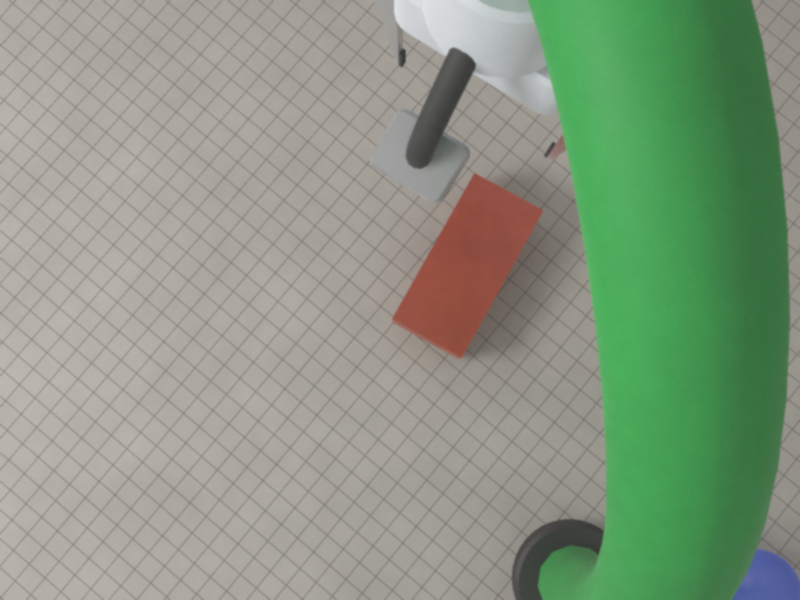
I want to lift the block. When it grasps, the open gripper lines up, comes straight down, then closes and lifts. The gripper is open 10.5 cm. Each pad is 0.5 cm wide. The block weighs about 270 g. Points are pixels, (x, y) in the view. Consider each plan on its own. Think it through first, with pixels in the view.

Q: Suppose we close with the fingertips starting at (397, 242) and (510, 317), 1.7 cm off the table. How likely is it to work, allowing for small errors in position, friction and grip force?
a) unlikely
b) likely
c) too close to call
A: Way in: clear.
The fingers overlap it by 2.3 cm from their tips.
Width at the pads: 5.9 cm
Once gripped, the pads press on it head-on.
Weight: about 270 g
Center of mass: (466, 267), 1.3 cm horizontally from the middle of where it's gripped
The pads can hold that.
Answer: b

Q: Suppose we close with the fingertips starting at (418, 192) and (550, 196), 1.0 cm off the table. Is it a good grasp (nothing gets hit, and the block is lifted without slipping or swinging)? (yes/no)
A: Way in: clear.
The fingers overlap it by 2.9 cm from their tips.
They meet a corner or a slope.
That's too steep for friction to hold.
Answer: no

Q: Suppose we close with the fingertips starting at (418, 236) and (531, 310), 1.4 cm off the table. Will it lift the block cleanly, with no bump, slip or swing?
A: Way in: clear.
The fingers overlap it by 2.6 cm from their tips.
Width at the pads: 5.9 cm
Once gripped, the pads press on it head-on.
Weight: about 270 g
Center of mass: (466, 267), 0.1 cm horizontally from the middle of where it's gripped
The pads can hold that.
Answer: Yes
